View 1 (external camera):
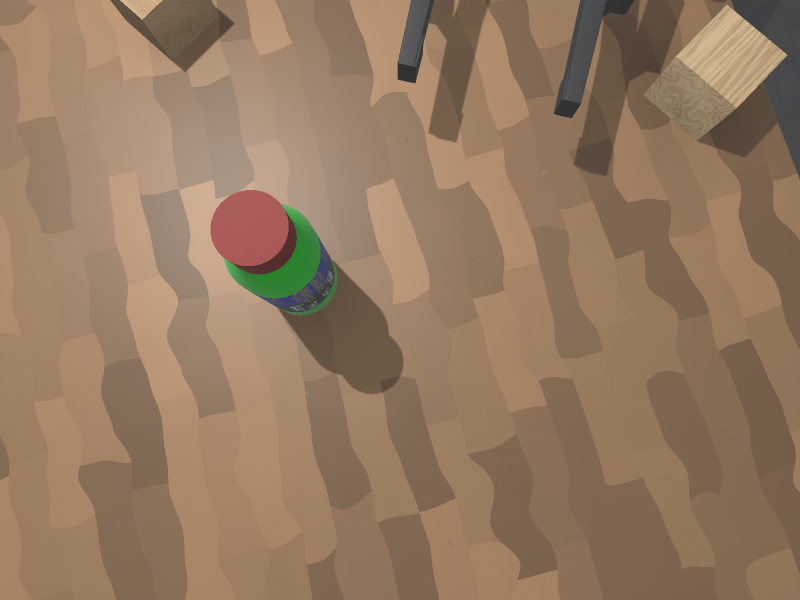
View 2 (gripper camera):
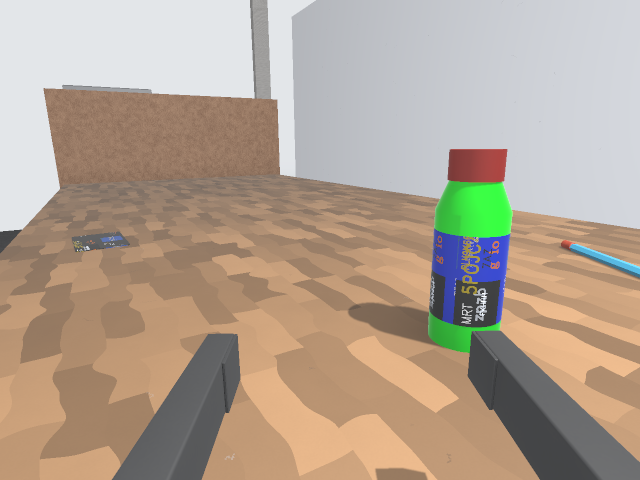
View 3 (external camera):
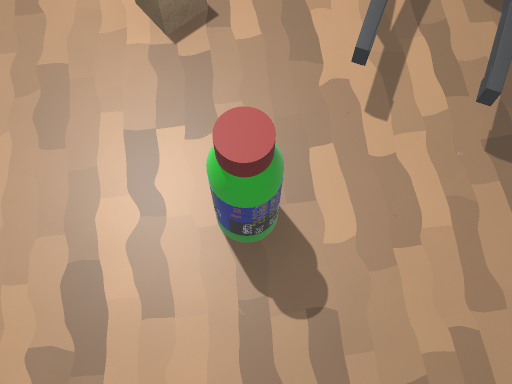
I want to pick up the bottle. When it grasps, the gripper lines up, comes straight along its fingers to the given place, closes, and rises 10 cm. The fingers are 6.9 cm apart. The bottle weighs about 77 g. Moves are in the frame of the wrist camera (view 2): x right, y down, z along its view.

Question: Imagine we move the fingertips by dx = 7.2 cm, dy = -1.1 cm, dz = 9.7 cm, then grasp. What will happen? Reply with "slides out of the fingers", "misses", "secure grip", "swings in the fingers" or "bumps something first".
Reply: secure grip

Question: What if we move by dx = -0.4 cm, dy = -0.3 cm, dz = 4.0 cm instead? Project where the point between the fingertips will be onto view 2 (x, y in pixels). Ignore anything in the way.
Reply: [336, 319]

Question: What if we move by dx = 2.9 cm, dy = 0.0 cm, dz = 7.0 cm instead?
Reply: [401, 312]

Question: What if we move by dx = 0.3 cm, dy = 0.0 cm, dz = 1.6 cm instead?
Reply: [358, 341]

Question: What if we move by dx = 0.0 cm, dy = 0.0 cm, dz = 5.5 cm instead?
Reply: [343, 318]
